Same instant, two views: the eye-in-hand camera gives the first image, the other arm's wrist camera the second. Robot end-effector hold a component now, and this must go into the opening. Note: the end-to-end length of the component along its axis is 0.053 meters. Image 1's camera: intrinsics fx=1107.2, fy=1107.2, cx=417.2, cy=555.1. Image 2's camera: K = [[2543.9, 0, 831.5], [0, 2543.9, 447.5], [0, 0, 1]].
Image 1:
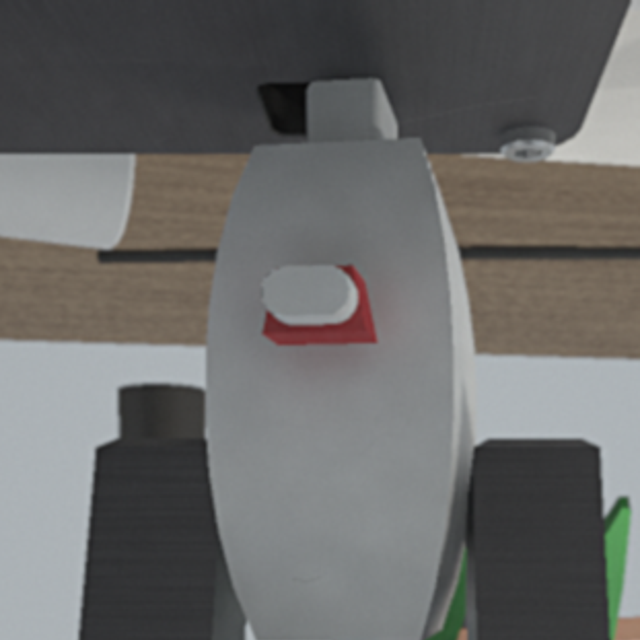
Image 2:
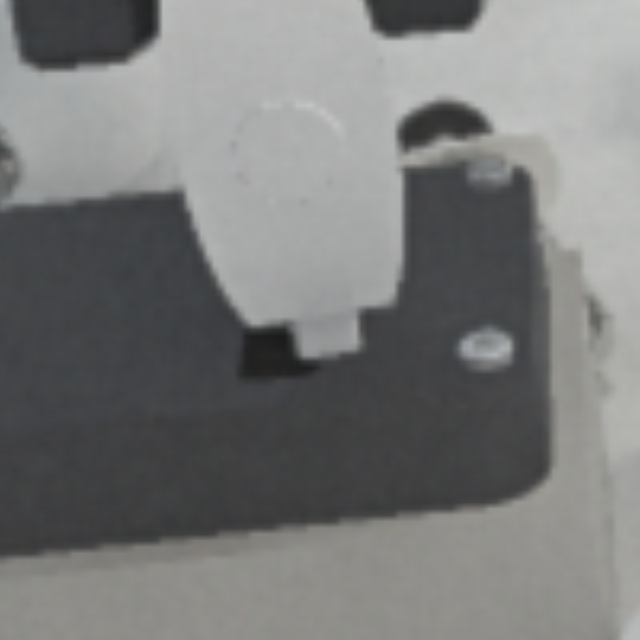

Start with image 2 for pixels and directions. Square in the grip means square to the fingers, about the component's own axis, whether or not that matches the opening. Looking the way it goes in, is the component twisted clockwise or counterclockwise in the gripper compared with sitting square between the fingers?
It's twisted counterclockwise in the gripper.

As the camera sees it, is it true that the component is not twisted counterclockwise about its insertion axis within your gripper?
No

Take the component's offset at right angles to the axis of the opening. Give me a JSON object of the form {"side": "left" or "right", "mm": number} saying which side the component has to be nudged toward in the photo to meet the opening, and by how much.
{"side": "left", "mm": 5.2}

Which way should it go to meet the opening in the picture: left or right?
Left

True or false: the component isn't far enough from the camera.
False

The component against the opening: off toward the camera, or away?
away

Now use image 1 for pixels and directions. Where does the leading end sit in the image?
(354, 103)

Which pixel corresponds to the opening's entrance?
(308, 111)

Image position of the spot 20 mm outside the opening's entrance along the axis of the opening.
(308, 306)

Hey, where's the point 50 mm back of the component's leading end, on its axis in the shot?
(354, 601)

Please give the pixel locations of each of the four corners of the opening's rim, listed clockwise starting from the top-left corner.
(254, 83), (347, 83), (355, 136), (273, 136)

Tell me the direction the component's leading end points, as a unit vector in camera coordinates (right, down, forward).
[0.00, -1.00, -0.01]

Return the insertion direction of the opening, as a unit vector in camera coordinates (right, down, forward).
[0.00, -1.00, -0.01]

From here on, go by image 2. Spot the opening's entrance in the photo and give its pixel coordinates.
(282, 346)

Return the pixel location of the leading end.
(326, 330)

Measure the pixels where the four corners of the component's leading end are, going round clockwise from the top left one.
(293, 311), (352, 301), (360, 350), (299, 360)

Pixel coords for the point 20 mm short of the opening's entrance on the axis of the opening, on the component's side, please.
(249, 189)

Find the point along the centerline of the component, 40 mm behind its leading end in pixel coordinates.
(262, 5)

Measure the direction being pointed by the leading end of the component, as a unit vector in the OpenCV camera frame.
[0.06, 0.83, 0.55]

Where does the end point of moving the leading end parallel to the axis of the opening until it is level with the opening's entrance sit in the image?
(327, 331)

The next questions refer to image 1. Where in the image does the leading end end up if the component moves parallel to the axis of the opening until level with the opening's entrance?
(354, 102)

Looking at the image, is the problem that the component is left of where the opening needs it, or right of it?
It's right of it.

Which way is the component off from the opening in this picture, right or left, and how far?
Right, 4.7 mm
